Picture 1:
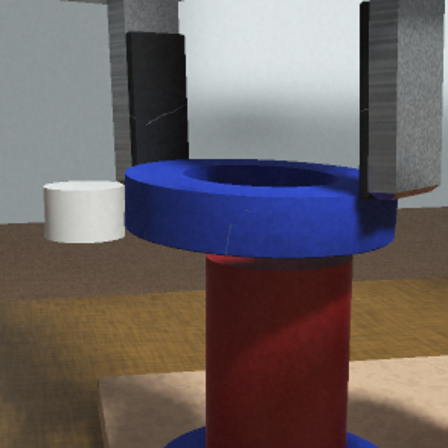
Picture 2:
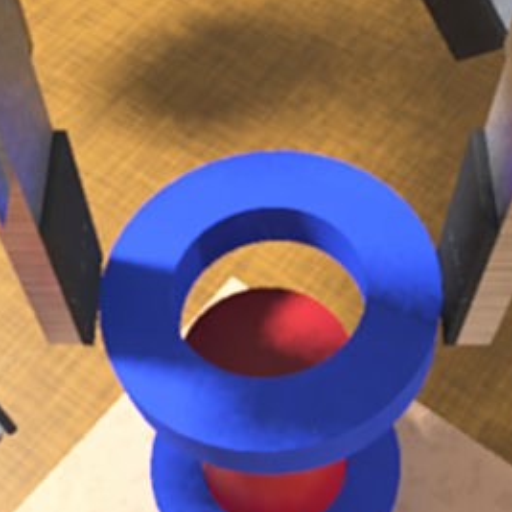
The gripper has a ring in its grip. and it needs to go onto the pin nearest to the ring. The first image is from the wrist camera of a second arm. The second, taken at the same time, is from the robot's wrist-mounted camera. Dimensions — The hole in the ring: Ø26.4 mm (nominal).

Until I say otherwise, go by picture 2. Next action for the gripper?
Tilt the ring's rear end 3° right, pivoting on its lower end. Shift the ring 1.7 mm left and 4.3 mm to the near side. Then guide it straight on.
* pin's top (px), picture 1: (278, 254)
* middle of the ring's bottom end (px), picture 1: (257, 227)
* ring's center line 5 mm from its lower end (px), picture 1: (259, 198)
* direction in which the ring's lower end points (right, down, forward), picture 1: [-0.03, 0.97, 0.24]
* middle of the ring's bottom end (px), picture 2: (273, 319)
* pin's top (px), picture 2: (265, 363)
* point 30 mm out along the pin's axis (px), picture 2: (254, 253)
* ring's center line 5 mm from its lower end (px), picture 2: (270, 302)
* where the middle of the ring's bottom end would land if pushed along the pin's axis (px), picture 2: (274, 336)
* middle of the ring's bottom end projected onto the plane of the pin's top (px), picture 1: (257, 257)
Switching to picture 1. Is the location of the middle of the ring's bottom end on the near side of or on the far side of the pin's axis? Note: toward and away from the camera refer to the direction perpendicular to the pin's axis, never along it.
near side
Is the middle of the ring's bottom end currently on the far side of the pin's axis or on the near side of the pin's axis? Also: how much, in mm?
near side, 2.7 mm
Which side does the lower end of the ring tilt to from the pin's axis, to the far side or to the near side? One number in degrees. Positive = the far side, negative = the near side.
2
